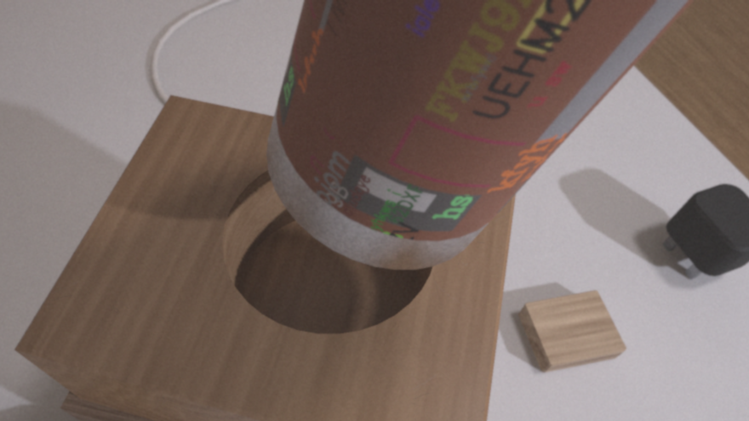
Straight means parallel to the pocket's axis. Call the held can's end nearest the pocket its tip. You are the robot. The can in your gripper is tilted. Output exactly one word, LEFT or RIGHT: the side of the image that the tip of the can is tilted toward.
LEFT

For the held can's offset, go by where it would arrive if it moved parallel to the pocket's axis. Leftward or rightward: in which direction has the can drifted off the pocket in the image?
Rightward

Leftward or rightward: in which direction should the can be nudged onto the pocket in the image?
Leftward

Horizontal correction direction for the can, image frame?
left

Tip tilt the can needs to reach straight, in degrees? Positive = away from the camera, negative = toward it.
+2°

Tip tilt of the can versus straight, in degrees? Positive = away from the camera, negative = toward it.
-2°

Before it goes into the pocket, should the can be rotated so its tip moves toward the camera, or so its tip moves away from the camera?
It should be rotated so its tip moves away from the camera.
